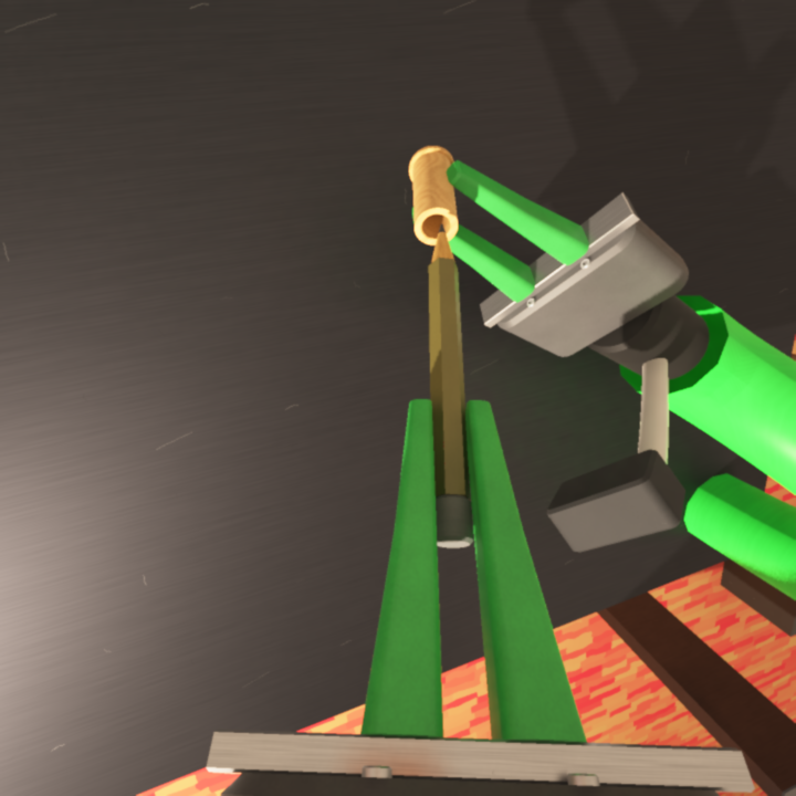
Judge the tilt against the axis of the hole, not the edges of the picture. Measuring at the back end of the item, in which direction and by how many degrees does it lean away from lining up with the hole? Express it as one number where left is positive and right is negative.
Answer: +2°

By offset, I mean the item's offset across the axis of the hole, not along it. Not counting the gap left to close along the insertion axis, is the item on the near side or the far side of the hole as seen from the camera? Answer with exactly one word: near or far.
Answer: near

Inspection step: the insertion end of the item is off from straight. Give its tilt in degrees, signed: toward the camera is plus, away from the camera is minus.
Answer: 5°

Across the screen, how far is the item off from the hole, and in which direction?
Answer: 2.2 mm to the right
